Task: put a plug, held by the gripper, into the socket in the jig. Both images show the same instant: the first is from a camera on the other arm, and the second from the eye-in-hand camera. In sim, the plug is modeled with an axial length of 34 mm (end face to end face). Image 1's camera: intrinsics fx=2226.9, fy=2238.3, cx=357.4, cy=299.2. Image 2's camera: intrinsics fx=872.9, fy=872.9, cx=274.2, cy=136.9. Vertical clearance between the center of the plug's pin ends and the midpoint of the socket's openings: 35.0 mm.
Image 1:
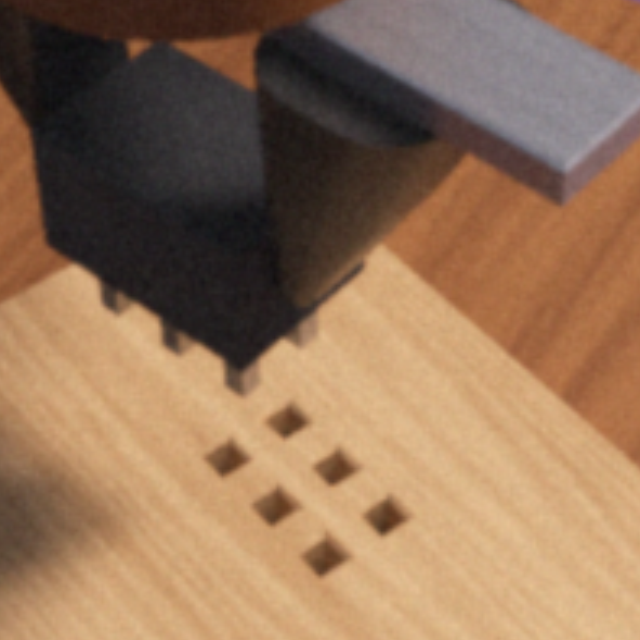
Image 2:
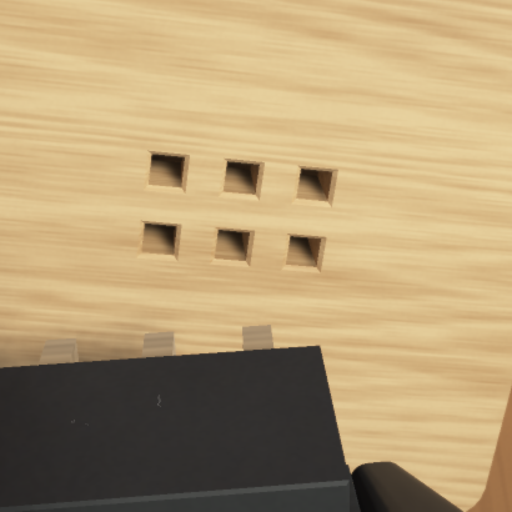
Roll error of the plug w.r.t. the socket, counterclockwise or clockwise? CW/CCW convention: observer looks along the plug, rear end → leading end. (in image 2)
Counterclockwise

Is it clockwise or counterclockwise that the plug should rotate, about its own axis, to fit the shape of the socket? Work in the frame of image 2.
Clockwise

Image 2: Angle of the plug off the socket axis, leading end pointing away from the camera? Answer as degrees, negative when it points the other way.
0

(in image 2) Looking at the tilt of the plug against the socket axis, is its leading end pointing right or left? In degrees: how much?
1° right

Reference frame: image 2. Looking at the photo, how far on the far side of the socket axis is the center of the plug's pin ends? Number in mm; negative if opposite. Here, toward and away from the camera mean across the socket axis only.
+8

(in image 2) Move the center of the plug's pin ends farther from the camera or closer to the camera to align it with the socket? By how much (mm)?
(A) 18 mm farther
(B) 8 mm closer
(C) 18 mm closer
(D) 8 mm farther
B
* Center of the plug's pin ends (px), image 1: (208, 320)
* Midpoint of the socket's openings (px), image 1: (303, 485)
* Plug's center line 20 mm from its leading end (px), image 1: (201, 219)
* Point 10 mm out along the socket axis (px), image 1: (303, 443)
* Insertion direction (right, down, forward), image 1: [-0.02, 0.68, 0.73]
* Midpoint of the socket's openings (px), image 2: (236, 214)
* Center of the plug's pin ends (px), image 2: (164, 386)
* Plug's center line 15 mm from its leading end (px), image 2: (157, 466)
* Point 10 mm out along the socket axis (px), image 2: (240, 240)
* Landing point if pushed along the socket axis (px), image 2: (169, 260)
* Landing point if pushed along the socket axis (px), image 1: (215, 475)
